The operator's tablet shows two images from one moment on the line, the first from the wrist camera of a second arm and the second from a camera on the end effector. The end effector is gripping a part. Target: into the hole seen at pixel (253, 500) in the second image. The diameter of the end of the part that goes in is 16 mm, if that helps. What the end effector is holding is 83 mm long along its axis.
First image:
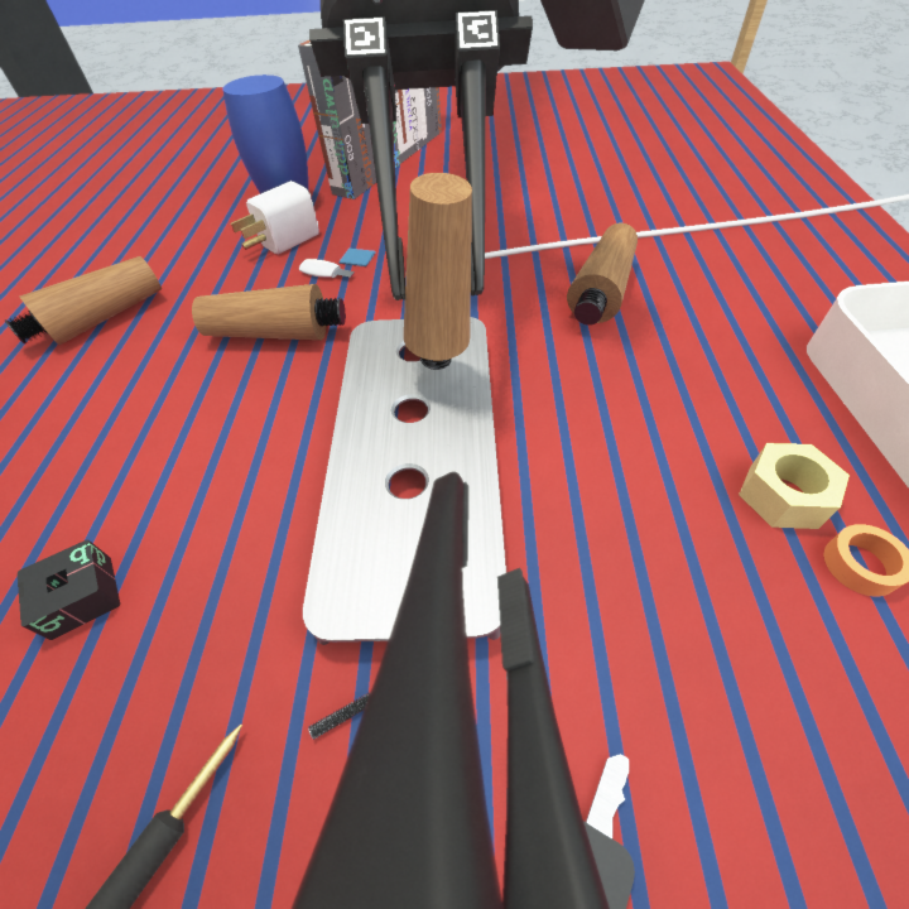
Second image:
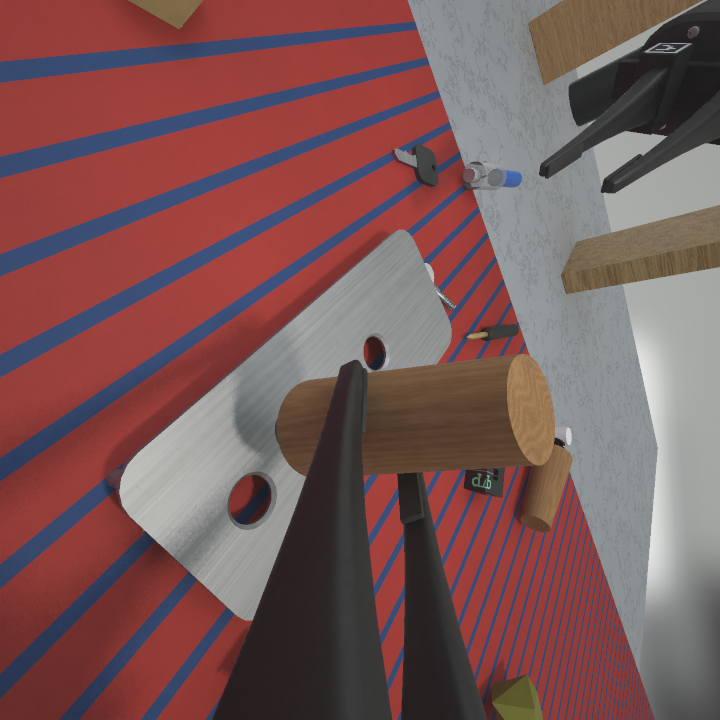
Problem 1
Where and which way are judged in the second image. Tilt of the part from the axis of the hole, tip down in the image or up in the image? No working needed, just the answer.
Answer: Down

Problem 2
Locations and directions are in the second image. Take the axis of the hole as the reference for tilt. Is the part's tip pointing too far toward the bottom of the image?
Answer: Yes

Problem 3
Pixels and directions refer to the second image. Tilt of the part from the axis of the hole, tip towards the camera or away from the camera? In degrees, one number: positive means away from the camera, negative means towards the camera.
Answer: 3.2

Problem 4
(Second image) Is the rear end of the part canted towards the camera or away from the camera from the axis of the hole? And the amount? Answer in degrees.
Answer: Towards, 3.2 degrees

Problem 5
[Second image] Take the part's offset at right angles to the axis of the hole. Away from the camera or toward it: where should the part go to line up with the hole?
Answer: Toward it

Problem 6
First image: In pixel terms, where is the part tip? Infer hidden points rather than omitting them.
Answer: (436, 359)

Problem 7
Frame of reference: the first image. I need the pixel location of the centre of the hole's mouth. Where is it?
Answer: (413, 349)

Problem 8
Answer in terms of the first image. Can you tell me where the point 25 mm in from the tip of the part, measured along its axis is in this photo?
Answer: (437, 318)

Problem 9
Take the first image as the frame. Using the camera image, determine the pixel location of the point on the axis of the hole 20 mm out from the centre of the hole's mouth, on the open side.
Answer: (409, 318)

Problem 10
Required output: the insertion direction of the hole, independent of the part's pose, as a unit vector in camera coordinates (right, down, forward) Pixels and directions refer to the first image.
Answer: [0.04, 0.61, 0.79]

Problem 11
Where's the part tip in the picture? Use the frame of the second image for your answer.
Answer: (293, 429)

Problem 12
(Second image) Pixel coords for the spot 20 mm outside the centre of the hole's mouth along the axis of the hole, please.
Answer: (287, 511)

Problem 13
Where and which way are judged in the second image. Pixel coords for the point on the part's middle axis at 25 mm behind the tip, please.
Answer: (340, 425)

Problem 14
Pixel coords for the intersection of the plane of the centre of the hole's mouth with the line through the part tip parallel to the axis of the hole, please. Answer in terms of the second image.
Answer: (274, 428)

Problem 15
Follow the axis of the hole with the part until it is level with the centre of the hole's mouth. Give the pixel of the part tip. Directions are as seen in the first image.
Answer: (437, 376)

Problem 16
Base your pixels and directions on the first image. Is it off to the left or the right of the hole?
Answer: right

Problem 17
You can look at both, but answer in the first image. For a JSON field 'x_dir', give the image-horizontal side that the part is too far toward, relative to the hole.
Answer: right

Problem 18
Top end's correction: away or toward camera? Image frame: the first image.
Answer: away
